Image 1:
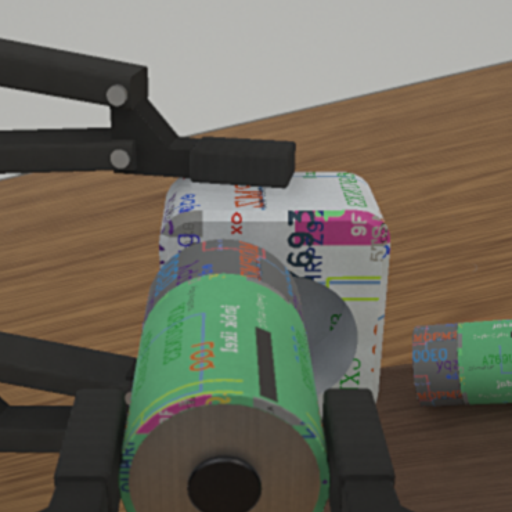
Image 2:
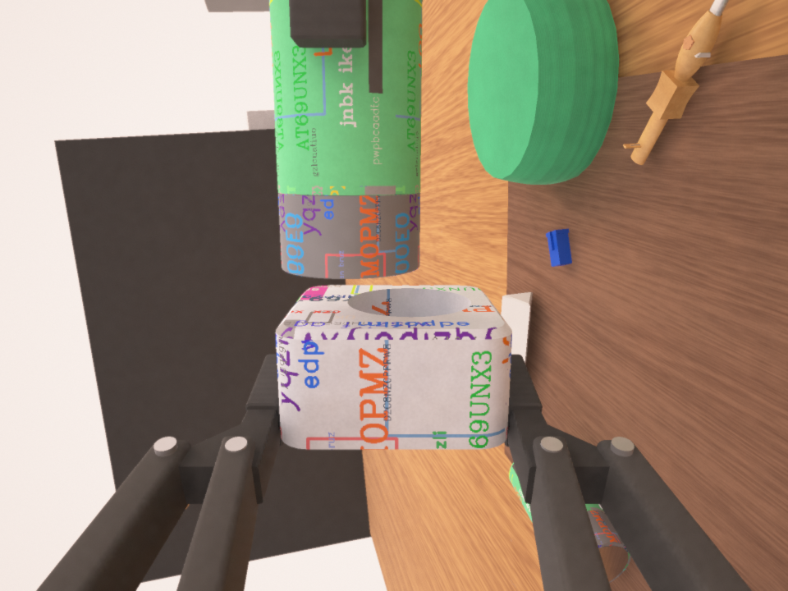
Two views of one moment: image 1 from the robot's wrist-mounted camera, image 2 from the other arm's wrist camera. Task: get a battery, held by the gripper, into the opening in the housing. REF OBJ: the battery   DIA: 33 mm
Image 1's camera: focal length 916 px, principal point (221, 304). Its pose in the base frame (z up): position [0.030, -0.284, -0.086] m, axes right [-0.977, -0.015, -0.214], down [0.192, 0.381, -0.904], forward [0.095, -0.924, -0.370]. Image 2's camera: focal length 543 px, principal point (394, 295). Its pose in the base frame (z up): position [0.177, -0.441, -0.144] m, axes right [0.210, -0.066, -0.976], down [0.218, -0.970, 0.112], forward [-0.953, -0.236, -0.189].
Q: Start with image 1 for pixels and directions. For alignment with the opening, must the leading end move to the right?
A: Yes
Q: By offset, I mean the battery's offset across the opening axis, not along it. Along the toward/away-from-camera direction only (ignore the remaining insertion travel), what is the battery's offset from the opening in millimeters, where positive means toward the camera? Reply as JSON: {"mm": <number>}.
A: {"mm": 15.5}
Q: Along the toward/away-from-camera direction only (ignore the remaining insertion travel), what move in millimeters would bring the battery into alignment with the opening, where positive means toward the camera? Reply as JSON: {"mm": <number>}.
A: {"mm": -15.5}
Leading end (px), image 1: (223, 309)
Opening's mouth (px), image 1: (286, 341)
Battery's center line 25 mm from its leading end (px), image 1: (224, 368)
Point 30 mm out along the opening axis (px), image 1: (295, 412)
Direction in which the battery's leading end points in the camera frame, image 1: [0.00, -0.44, 0.90]
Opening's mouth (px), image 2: (409, 301)
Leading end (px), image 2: (351, 266)
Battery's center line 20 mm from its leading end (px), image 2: (349, 182)
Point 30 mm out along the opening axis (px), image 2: (409, 188)
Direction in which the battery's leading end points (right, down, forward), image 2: [0.00, 0.97, 0.22]
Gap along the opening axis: 11.9 mm
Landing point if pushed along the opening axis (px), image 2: (352, 314)
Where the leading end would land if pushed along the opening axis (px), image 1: (223, 286)
